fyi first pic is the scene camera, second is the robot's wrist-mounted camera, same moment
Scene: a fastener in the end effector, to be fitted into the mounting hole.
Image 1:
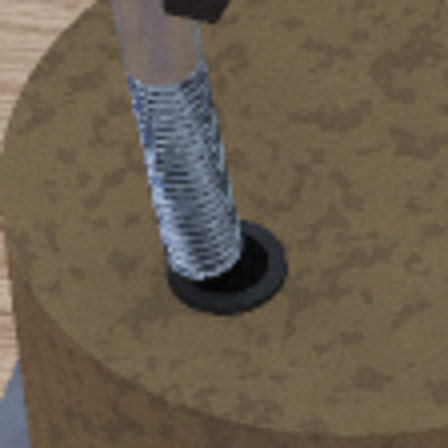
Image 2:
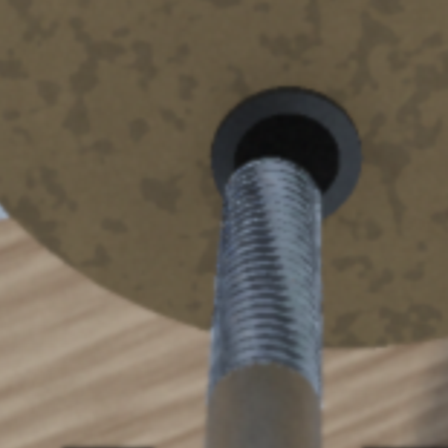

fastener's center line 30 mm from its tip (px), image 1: (161, 46)
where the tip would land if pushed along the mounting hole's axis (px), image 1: (205, 271)
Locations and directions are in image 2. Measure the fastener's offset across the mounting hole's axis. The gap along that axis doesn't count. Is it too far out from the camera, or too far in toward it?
Too far out from the camera, 2 mm.
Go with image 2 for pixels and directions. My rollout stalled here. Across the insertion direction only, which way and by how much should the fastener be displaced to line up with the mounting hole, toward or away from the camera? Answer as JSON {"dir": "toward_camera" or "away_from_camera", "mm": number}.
{"dir": "toward_camera", "mm": 2}
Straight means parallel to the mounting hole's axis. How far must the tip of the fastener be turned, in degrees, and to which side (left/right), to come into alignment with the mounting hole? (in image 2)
5 degrees, left
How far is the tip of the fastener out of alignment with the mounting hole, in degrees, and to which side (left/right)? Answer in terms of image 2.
5 degrees, right
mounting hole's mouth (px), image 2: (287, 161)
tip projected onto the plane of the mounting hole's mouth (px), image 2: (269, 182)
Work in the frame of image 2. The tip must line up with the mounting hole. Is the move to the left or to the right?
right
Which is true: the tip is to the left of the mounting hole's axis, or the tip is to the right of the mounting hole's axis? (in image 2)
left
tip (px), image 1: (204, 251)
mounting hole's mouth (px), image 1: (226, 262)
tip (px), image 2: (271, 199)
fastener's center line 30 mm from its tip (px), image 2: (263, 425)
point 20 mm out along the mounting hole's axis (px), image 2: (305, 288)
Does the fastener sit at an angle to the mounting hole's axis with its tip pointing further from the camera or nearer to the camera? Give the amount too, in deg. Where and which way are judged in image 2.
nearer, 1°
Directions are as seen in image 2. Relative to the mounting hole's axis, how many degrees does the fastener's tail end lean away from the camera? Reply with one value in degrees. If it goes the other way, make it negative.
+1
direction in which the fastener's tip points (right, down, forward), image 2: [0.00, -0.30, 0.95]
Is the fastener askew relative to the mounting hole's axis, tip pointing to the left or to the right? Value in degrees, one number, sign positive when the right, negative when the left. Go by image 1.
+5
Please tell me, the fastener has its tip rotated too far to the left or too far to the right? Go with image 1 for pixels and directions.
Too far to the right.
